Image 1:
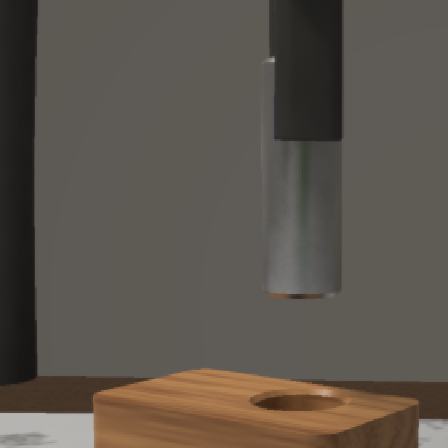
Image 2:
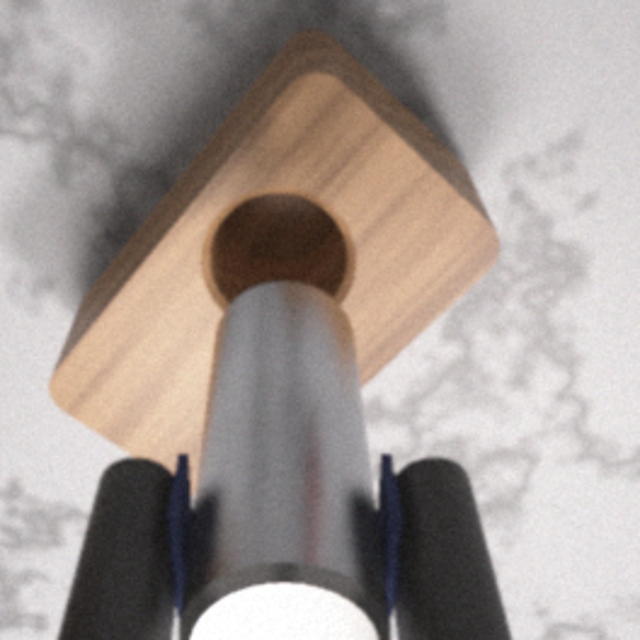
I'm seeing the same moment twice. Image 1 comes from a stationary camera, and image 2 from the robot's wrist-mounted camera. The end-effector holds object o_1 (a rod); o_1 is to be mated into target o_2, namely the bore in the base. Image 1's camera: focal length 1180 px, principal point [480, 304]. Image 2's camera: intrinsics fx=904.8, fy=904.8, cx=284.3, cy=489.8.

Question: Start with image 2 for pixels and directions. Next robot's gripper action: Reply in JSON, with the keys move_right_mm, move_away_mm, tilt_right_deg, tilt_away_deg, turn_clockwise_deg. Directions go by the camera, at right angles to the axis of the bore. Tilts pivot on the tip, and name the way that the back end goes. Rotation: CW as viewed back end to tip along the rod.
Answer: {"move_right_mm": -1.5, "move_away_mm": 0.7, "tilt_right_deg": 0, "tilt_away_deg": 0, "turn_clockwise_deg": 0}
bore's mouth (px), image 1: [300, 399]
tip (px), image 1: [302, 294]
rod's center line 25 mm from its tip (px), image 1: [302, 227]
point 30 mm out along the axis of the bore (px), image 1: [300, 321]
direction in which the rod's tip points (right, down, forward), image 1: [-0.02, 0.99, 0.14]
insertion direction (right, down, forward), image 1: [-0.02, 0.99, 0.14]
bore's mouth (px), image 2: [278, 264]
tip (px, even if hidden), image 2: [284, 342]
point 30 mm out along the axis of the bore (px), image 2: [277, 321]
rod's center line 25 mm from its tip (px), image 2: [284, 406]
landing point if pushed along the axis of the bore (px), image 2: [284, 261]
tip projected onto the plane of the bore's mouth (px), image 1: [302, 400]
